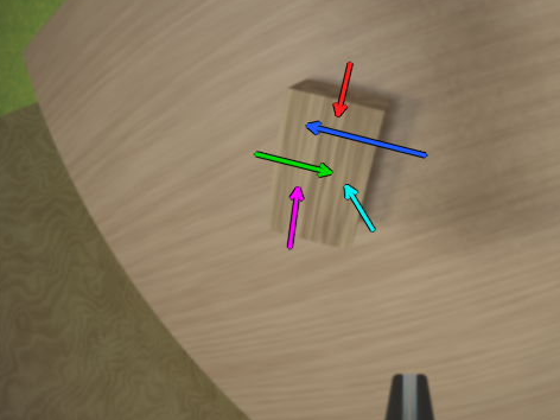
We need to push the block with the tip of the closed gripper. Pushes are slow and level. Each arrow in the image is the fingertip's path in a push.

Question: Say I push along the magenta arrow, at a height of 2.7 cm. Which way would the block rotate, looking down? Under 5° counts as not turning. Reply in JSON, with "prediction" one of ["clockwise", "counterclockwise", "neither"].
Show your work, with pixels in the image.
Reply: The push goes from (289, 247) to (297, 188).
In the image, it goes mostly up.
The center of mass is at (326, 163).
The push's line passes left of the center of mass.
Pushing up, left of the center of mass, turns it clockwise.
Answer: {"prediction": "clockwise"}
